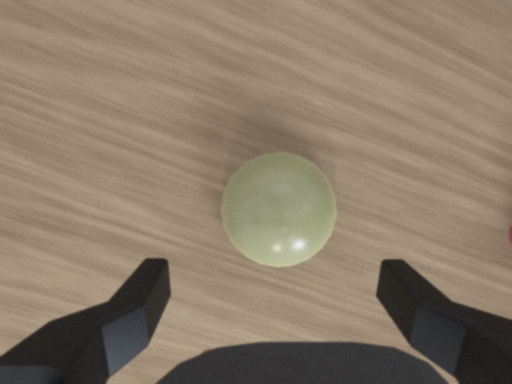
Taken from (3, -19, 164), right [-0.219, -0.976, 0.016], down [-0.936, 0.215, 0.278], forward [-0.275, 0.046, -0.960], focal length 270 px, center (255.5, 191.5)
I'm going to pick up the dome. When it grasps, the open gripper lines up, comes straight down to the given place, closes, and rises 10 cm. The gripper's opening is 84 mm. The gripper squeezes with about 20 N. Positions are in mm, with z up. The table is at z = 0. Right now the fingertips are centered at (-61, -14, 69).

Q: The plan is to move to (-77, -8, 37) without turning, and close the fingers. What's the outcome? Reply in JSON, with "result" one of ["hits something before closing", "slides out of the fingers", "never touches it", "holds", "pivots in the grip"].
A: {"result": "never touches it"}
